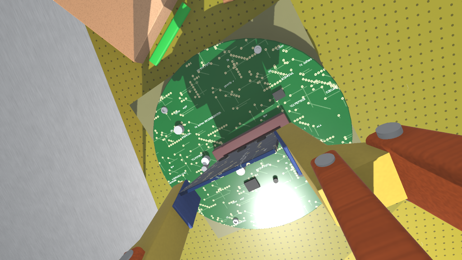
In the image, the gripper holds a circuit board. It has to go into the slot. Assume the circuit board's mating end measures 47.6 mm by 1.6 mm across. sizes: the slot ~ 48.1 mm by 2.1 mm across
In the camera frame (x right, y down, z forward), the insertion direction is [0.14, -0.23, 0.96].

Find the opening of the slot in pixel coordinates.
[251, 142]
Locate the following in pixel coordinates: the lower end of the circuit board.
[249, 145]
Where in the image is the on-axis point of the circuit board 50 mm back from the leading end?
[226, 170]
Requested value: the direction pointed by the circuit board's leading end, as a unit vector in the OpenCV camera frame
[0.29, -0.14, 0.95]
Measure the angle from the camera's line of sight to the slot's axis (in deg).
17°
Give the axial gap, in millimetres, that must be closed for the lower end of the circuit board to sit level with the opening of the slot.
Unclear from this far: probably 1 to 16 mm. A closer look would settle it.
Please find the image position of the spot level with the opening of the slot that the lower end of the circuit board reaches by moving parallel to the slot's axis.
[249, 140]
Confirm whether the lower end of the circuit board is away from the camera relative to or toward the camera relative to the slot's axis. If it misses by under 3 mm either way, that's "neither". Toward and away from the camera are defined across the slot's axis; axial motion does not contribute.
neither
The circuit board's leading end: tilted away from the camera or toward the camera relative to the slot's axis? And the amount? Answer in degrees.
Away, 4°
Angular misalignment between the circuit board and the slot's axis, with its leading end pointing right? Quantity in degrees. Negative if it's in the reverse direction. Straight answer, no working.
9
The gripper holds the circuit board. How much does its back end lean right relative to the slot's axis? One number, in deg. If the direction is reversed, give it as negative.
-9
